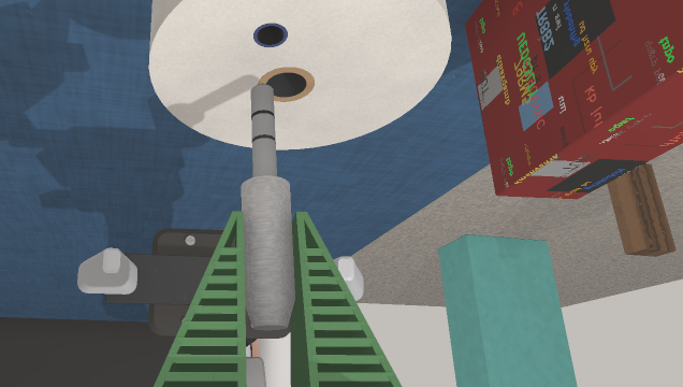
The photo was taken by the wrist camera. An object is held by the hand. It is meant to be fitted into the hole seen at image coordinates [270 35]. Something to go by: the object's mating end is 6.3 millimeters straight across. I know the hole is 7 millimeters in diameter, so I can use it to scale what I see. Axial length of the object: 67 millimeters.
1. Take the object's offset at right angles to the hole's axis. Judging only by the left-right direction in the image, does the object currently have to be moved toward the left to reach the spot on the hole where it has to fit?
No
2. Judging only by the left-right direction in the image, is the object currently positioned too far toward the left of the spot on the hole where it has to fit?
Yes
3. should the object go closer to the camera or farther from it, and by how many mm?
closer to the camera, 15.7 mm
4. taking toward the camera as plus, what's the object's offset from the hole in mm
-15.7 mm
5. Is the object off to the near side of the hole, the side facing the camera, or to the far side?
far
